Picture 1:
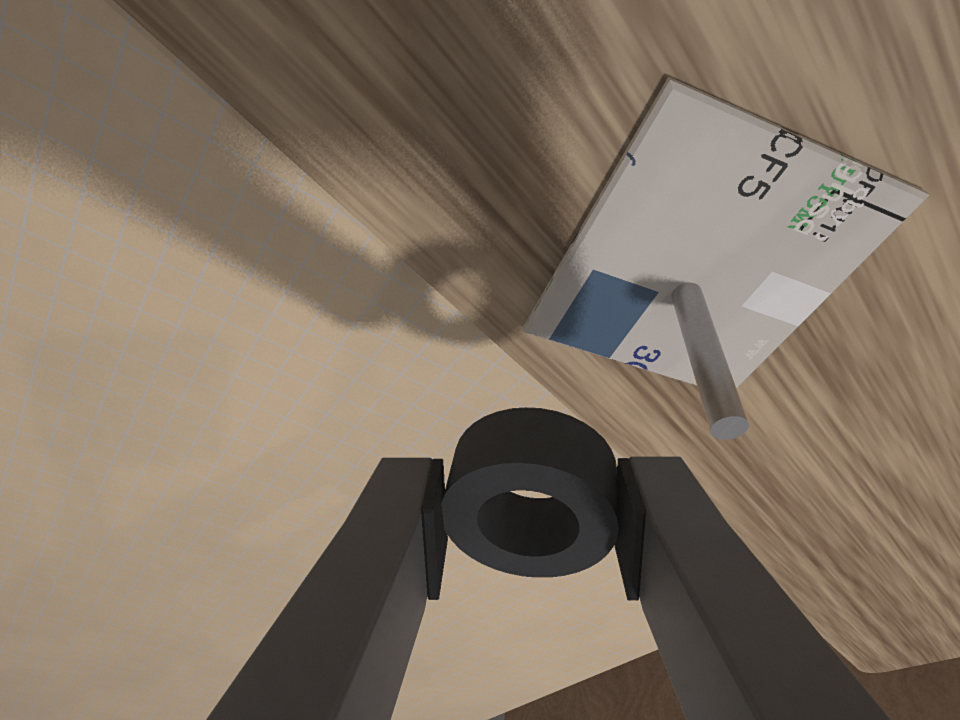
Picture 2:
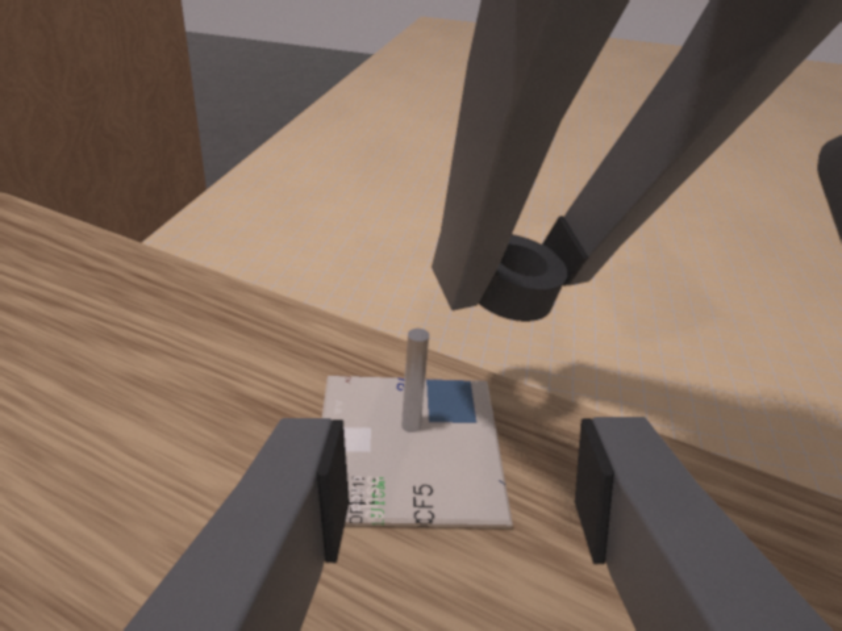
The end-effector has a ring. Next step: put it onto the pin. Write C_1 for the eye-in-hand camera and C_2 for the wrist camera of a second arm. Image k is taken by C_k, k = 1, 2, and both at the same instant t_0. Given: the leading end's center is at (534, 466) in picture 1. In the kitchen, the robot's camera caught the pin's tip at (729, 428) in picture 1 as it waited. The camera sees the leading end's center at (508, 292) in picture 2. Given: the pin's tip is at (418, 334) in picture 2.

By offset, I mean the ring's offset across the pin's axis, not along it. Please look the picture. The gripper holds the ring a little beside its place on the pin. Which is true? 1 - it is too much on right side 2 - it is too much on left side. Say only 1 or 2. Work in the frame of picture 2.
1

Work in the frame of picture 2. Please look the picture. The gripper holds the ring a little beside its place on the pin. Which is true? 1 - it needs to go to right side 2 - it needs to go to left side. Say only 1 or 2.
2
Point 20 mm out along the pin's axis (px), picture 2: (423, 278)

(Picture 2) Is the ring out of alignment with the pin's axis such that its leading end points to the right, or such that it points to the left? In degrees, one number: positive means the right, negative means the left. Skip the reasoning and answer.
-10

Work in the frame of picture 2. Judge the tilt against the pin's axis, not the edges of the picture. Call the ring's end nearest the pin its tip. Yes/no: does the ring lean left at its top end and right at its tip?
no
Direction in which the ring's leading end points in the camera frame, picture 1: [0.14, -0.60, 0.79]
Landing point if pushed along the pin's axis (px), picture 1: (533, 449)
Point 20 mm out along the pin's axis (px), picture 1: (761, 527)
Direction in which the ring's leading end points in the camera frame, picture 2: [-0.23, 0.76, 0.61]
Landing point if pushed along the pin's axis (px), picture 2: (507, 302)

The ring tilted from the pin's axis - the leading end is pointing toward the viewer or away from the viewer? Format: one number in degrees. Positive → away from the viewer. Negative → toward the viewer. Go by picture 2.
3

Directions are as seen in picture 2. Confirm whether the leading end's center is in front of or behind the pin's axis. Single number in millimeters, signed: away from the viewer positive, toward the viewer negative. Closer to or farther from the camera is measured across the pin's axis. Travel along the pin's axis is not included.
24.1

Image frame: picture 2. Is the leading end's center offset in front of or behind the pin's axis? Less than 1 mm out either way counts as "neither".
Behind
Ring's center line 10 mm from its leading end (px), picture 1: (529, 509)
